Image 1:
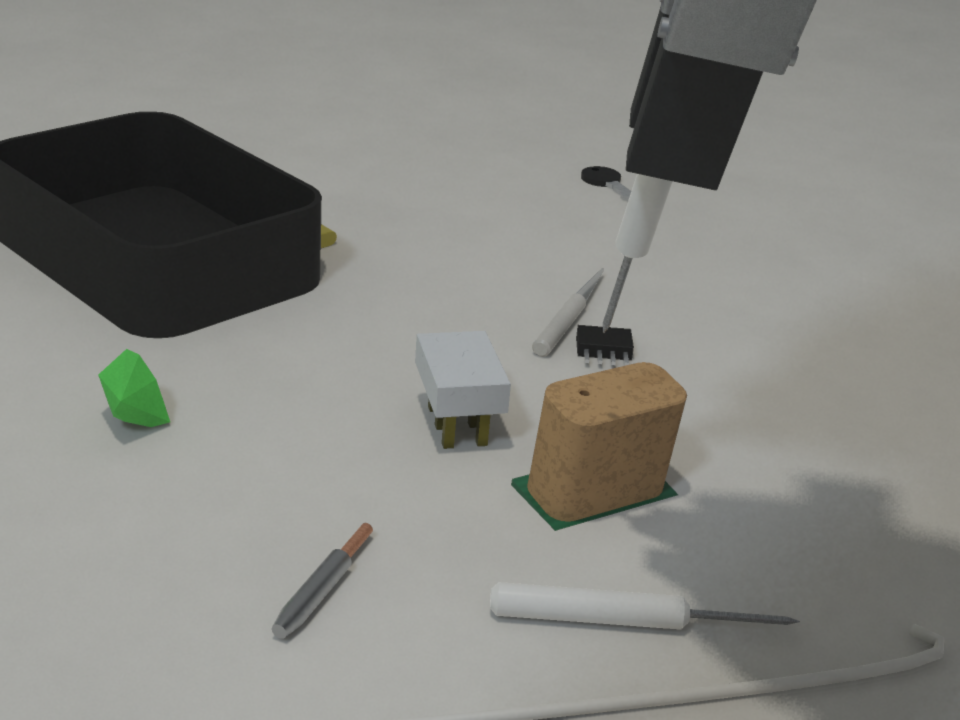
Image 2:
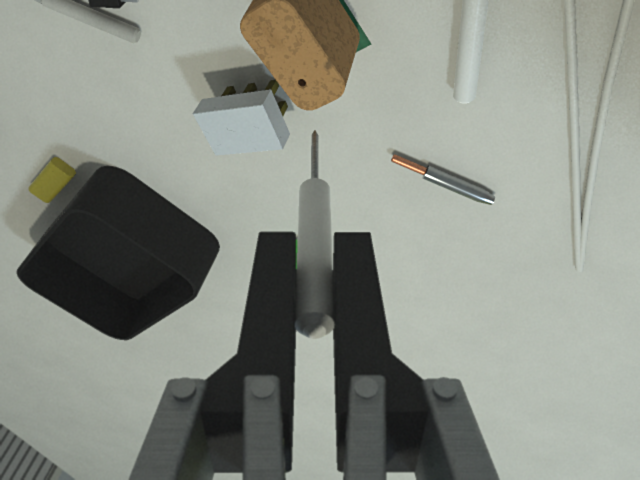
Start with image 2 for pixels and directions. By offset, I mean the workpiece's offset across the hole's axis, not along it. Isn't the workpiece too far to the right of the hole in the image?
Yes

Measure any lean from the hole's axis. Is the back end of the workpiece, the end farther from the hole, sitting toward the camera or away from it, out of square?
Toward the camera

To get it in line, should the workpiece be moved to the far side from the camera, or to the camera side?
To the far side from the camera, 4.2 mm.

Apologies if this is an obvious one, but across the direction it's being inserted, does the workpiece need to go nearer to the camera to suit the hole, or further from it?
further

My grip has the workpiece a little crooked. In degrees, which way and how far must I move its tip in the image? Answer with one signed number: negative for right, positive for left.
-9°
